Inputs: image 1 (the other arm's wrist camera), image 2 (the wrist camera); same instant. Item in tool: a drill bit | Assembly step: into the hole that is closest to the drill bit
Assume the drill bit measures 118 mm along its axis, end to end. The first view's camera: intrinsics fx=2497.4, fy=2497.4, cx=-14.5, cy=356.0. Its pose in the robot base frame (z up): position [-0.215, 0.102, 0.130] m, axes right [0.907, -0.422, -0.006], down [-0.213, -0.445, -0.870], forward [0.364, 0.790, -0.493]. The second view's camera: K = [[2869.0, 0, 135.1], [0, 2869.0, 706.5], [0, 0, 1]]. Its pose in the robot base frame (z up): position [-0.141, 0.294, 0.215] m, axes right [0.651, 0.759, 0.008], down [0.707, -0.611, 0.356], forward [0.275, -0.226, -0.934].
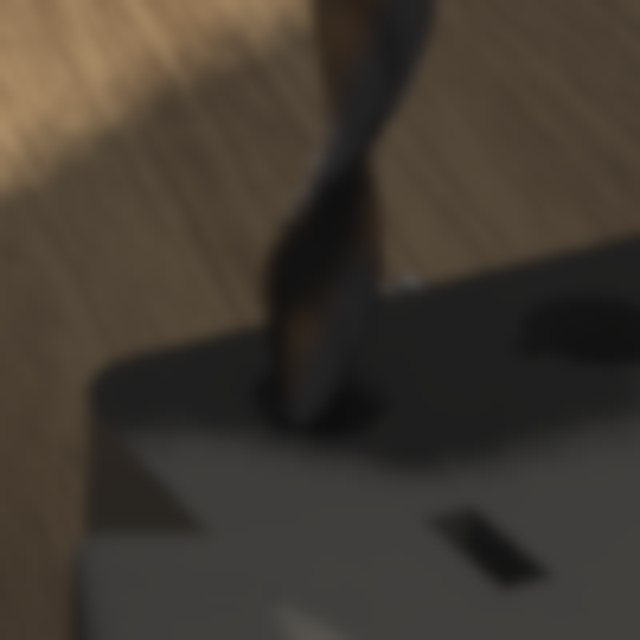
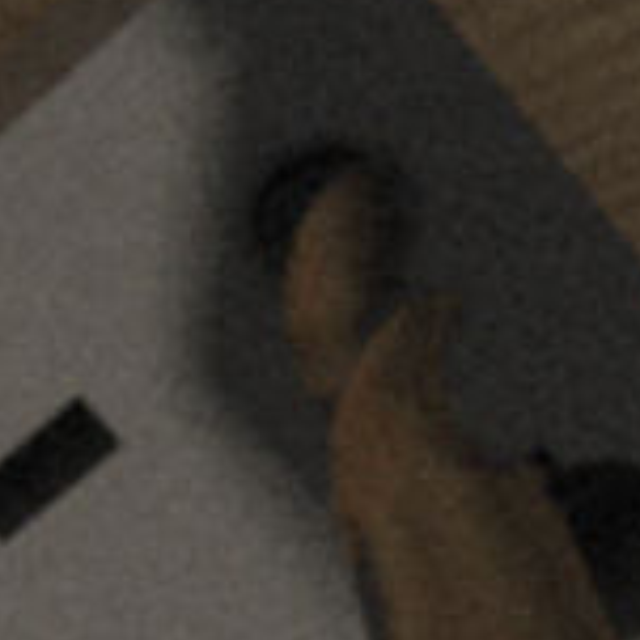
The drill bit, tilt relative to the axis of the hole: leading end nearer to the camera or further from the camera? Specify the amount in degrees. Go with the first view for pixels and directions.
1.3° nearer
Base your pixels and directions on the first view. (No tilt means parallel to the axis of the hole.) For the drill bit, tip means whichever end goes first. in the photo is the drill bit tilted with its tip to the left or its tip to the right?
left
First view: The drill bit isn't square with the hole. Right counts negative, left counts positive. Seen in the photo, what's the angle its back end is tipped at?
-6.1°
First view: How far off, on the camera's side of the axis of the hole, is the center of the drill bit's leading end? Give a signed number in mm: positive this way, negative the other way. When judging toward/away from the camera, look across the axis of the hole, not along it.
-0.3
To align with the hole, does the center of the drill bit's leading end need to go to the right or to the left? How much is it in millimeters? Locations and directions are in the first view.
2.0 mm right
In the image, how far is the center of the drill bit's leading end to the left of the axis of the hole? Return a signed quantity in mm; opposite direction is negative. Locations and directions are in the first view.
+2.0
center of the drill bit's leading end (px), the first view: (298, 394)
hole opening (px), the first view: (319, 400)
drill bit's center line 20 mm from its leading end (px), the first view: (333, 210)
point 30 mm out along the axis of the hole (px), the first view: (338, 118)
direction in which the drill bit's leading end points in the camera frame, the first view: [-0.10, 0.87, 0.48]
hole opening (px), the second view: (329, 228)
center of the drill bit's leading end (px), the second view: (331, 201)
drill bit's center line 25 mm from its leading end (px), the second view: (371, 314)
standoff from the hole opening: 0.4 mm
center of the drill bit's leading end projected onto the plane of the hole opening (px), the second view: (331, 200)
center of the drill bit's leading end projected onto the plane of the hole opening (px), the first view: (298, 397)
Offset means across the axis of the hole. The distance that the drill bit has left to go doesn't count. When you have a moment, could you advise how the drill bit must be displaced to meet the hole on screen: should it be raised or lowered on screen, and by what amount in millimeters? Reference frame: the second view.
Lowered, 2.0 mm
